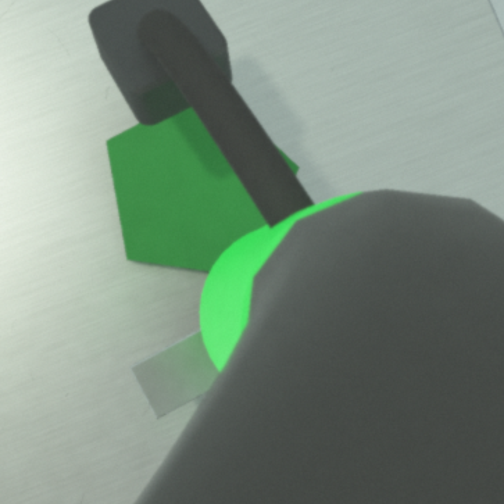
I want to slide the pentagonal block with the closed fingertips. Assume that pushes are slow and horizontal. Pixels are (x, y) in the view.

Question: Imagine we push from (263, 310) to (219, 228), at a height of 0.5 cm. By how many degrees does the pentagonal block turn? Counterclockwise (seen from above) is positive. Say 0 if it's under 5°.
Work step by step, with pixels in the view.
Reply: In the view, it goes mostly up.
The center of mass is at (197, 186).
The push's line passes through the center of mass.
Pushing up, through the center of mass, slides it with almost no turn.
Answer: 0
